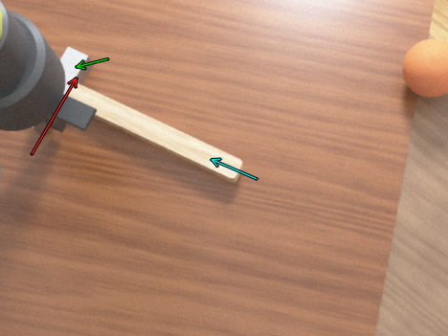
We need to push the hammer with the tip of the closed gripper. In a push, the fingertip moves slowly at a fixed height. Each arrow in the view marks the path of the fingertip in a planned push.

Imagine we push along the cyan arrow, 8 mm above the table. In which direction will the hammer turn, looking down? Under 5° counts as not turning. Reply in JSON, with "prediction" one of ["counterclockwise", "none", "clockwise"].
{"prediction": "none"}
